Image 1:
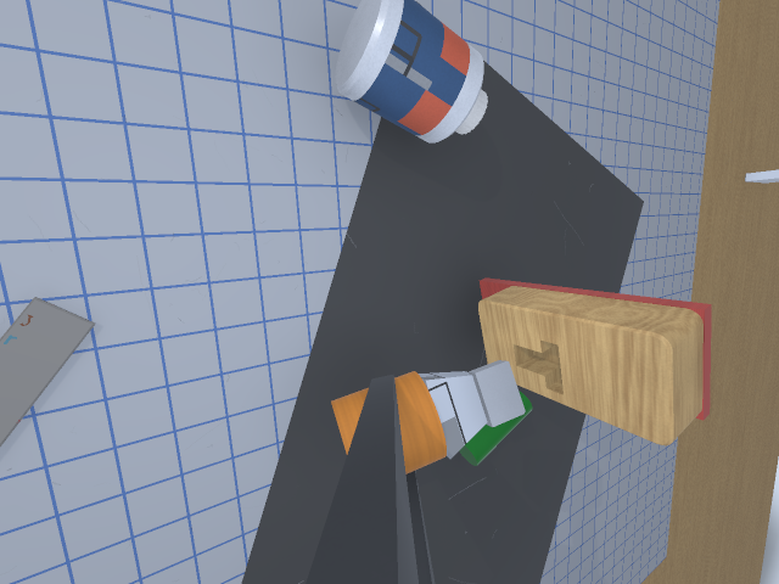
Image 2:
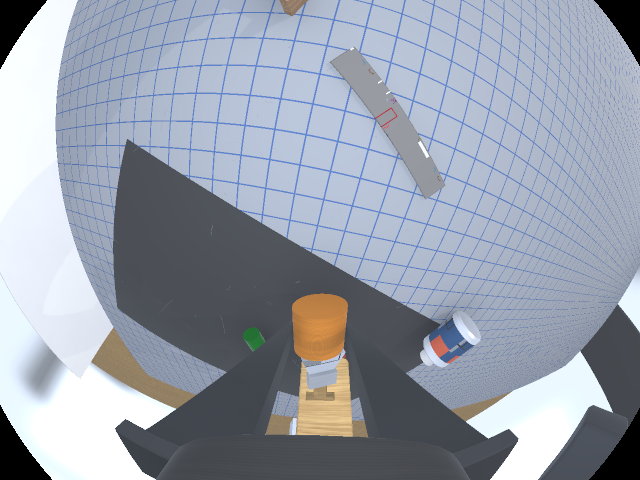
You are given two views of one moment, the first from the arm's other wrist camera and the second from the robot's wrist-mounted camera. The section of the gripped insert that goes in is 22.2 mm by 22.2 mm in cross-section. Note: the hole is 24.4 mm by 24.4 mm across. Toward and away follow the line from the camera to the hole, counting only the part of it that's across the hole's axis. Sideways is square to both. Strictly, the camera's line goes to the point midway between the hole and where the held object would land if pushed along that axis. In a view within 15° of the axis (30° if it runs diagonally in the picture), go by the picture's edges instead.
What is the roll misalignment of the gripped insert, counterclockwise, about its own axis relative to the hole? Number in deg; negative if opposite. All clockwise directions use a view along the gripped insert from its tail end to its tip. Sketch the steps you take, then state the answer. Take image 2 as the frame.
Across its tip, its midline runs from [305, 380] to [330, 374]
Matched to the hole, that would run from [305, 376] to [331, 377]
So it's rolled about 19° counterclockwise
Answer: 19
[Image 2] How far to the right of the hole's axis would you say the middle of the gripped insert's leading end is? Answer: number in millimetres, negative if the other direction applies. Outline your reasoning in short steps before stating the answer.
Tip at [318, 377], hole at [320, 388]
Gap along the axis ≈ 19.7 mm
Pushed straight in, it lands at [318, 386]
Its miss has a component of 1.9 px left
Scale that way ≈ 1.15 px/mm
Offset = 1.9 / 1.15 = 1.7 mm
Answer: -1.7
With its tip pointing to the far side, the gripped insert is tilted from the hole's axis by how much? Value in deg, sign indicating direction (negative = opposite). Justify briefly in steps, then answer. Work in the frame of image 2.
If it were straight, the gripped insert would be seen about 25° from end-on
It's seen about 39° from end-on
Its tail end leans 39 - 25 = 14° to the far side, so its tip points to the near side
Answer: -14
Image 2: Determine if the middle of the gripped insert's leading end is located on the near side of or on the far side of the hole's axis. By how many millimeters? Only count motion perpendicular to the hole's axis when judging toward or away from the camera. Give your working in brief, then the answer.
Image 2: tip at [318, 377], hole at [320, 388]
Image 1: tip at [503, 383], hole at [536, 362]
Let g be the gap along the axis, d the offset away from image 2's camera, and s the offset to the right in image 2
s ≈ -1.6 mm
In image 2 it looks 9.5 mm out along the axis: 0.38 g + 0.92 d + 0.01 s = 9.5
In image 1 it looks 16.5 mm out along the axis: 0.75 g + 0.5 d - 0.43 s = 16.5
Solving: g = 19.6 mm, d = 2.3 mm
Answer: far side, 2.3 mm
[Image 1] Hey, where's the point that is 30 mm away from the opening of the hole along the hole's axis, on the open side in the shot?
[489, 392]
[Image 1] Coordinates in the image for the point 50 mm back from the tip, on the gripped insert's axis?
[397, 425]
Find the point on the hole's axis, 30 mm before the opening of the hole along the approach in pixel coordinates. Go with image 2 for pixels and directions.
[320, 374]
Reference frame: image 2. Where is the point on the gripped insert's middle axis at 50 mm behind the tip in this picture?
[319, 332]
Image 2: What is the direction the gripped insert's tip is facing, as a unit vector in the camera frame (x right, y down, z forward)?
[-0.02, 0.96, 0.27]
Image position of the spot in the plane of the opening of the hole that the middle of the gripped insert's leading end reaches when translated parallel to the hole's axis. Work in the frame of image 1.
[532, 364]
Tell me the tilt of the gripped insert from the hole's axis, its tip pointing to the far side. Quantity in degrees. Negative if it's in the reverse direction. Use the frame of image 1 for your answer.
-10
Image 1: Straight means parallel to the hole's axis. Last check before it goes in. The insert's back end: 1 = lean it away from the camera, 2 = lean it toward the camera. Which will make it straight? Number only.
2
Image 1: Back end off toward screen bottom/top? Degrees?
Toward screen top, 9°
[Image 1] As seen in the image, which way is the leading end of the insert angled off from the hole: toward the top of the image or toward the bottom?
bottom
